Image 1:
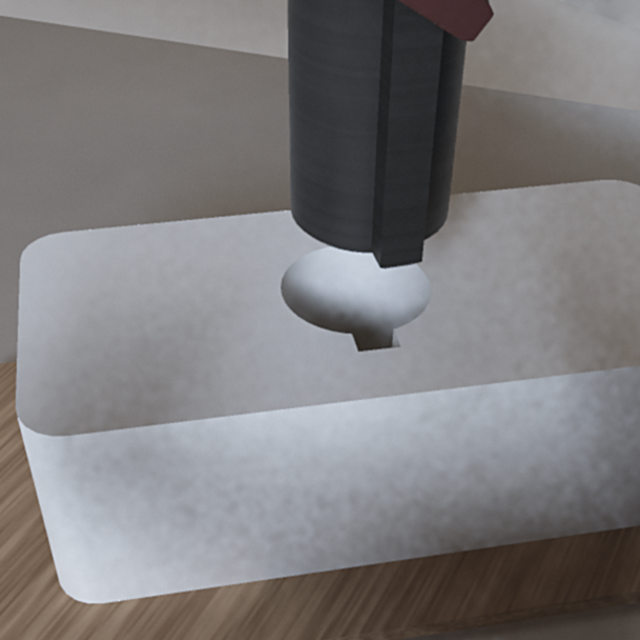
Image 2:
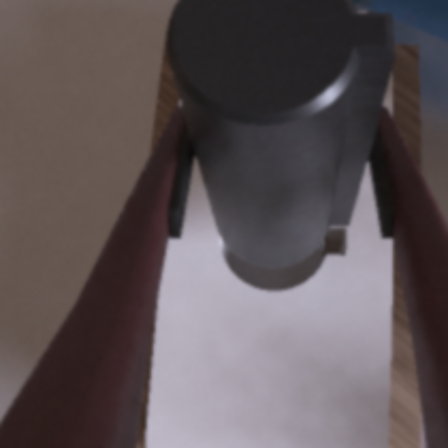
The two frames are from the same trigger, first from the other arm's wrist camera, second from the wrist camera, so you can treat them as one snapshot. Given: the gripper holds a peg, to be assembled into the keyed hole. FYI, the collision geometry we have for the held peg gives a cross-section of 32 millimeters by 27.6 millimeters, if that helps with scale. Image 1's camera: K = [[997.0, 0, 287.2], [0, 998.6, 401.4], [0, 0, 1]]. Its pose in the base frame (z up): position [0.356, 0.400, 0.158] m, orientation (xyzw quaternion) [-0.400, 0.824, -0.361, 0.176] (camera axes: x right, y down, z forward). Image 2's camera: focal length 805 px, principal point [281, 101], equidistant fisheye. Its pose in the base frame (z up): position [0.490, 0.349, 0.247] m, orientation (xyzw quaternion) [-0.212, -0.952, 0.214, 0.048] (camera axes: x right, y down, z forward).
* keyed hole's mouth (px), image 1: [355, 287]
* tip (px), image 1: [368, 212]
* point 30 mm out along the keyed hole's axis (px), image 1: [363, 139]
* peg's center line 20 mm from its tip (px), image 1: [373, 106]
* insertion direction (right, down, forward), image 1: [0.00, 0.73, 0.68]
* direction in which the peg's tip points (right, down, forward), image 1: [0.02, 0.73, 0.68]
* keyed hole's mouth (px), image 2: [274, 238]
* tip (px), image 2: [272, 213]
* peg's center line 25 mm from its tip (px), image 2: [270, 179]
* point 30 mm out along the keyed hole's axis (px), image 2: [273, 201]
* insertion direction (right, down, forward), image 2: [0.00, 0.43, 0.90]
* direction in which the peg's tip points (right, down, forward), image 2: [0.00, 0.42, 0.91]
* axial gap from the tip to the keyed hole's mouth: 15.5 mm
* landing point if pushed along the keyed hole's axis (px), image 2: [273, 231]
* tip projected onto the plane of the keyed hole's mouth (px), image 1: [364, 284]

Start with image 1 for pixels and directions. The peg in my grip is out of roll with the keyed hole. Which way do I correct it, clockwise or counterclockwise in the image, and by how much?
Clockwise, by 3°.

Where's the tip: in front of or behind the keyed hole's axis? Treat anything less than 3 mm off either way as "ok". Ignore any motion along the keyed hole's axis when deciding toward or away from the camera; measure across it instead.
ok

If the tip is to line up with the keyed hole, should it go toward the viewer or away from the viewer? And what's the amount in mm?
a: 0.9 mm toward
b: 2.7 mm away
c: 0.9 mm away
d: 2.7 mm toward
a

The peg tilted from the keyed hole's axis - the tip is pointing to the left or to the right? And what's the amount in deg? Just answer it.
right, 1°

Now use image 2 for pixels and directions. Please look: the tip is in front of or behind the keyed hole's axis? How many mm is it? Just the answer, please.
behind, 1.8 mm

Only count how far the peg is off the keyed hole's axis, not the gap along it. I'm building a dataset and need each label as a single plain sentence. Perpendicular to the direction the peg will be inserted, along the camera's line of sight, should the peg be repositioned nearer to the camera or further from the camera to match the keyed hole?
It should be repositioned nearer to the camera.
